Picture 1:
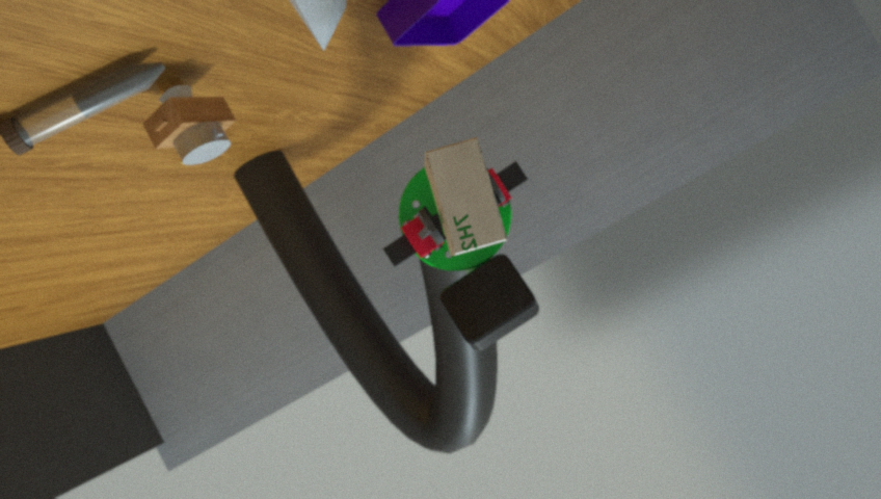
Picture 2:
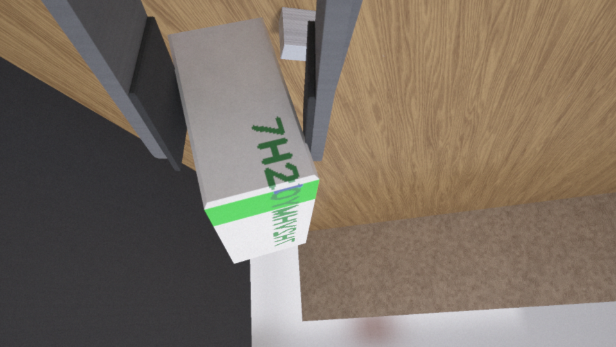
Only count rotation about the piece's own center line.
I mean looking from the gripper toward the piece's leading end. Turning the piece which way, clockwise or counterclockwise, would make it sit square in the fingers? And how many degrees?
17° clockwise

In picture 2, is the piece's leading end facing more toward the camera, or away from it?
Away
